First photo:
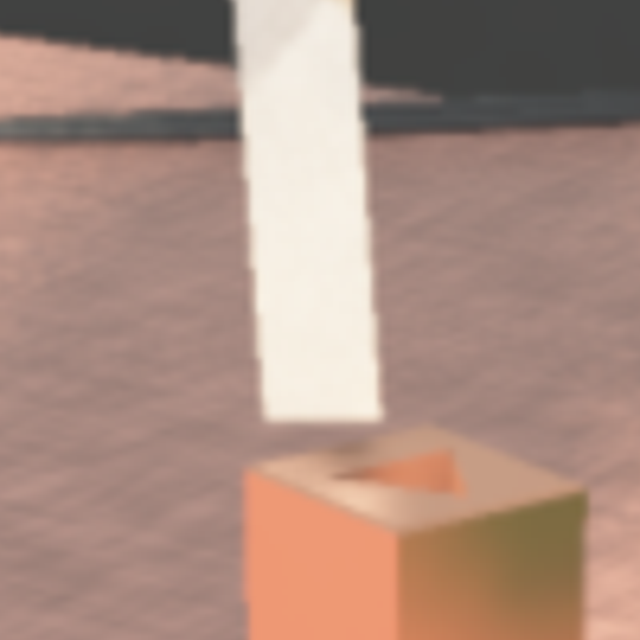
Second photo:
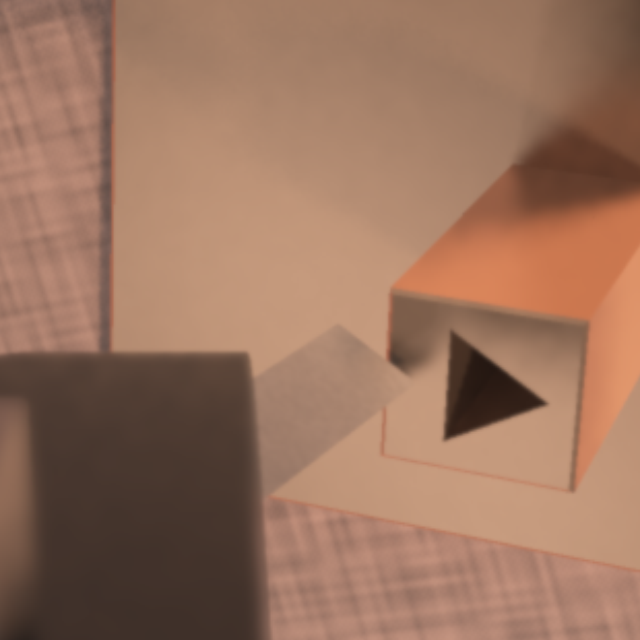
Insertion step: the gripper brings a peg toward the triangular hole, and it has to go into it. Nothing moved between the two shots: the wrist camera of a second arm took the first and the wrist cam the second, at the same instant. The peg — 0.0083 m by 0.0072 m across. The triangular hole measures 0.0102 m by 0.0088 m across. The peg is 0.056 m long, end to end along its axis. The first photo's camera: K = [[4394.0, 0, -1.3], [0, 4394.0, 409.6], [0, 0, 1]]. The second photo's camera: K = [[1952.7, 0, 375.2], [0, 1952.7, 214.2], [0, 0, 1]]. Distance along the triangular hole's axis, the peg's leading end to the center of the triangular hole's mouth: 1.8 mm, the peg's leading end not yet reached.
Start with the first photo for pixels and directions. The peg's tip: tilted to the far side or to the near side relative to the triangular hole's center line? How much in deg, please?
6 deg to the near side
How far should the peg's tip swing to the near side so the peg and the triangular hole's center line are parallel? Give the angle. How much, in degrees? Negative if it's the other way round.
-6
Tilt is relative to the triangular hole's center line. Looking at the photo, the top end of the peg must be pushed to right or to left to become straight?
right
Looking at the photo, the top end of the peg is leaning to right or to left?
left
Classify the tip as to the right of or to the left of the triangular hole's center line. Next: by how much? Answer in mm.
5 mm left
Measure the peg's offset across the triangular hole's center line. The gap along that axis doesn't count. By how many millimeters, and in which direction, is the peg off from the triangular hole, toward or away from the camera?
8 mm away from the camera
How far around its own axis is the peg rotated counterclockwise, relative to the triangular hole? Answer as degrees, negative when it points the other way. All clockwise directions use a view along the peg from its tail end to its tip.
4
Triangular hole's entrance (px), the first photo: (414, 474)
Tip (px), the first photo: (335, 412)
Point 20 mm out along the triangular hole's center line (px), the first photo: (412, 179)
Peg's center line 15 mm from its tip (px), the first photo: (319, 193)
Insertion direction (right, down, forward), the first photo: [0.04, 0.96, 0.29]
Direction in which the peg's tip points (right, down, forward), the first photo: [0.08, 0.98, 0.18]
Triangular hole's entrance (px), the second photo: (480, 392)
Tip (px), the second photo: (364, 374)
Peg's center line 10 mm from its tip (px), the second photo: (308, 414)
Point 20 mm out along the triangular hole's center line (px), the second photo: (406, 491)
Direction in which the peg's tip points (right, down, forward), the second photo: [0.43, -0.24, 0.87]
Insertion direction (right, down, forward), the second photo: [0.32, -0.28, 0.90]
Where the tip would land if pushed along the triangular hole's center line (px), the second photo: (370, 366)
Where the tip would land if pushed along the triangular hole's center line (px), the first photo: (335, 437)
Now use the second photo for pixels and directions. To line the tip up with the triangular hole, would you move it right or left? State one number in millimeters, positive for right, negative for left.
10
